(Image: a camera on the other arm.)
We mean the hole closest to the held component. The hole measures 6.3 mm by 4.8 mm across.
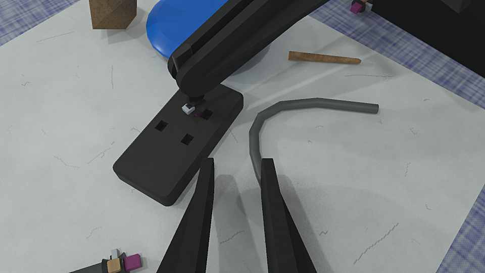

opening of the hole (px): [206, 114]
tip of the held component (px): [199, 112]
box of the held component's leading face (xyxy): [193, 107, 205, 117]
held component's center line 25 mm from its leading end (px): [191, 86]
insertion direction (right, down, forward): [0.00, 0.53, 0.85]
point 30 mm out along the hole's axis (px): [201, 79]
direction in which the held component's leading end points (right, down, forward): [0.05, 0.48, 0.87]
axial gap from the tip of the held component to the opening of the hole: 1 mm
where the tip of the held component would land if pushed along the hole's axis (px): [199, 113]
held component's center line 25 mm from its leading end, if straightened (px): [193, 84]
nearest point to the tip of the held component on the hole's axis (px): [206, 113]
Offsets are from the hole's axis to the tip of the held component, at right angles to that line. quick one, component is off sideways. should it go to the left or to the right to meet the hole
to the right
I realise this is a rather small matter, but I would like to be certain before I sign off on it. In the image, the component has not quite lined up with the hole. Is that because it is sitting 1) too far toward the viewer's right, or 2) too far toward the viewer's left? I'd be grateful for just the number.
2
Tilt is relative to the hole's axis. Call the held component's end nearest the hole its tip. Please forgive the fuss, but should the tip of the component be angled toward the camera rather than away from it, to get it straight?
Yes
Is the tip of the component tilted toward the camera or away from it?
away
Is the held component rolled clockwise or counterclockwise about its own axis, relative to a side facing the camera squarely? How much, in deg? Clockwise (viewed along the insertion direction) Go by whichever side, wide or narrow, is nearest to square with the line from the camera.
Unclear from this view: somewhere between 16 degrees counterclockwise and 46 degrees counterclockwise. I'd look again from closer, or from another side.
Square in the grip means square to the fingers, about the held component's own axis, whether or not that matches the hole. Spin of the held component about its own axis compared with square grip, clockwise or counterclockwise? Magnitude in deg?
Unclear from this view: probably between 7 degrees counterclockwise and 37 degrees counterclockwise. I'd look again from closer, or from another side.
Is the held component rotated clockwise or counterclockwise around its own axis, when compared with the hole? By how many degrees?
Unclear from this view: somewhere between 34 degrees clockwise and 4 degrees clockwise. A closer look or another angle would help.
